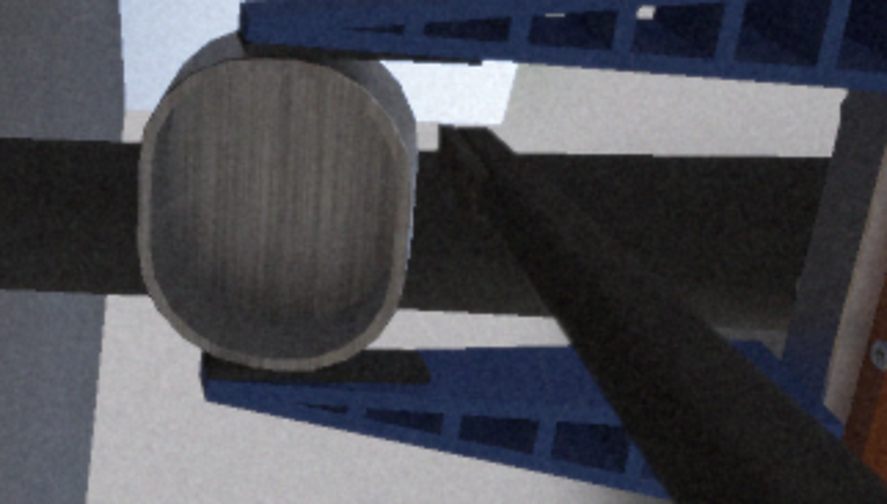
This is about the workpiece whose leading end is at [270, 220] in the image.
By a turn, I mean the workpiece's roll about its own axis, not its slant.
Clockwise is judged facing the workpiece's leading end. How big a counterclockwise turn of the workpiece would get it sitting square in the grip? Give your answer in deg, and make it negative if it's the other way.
-4
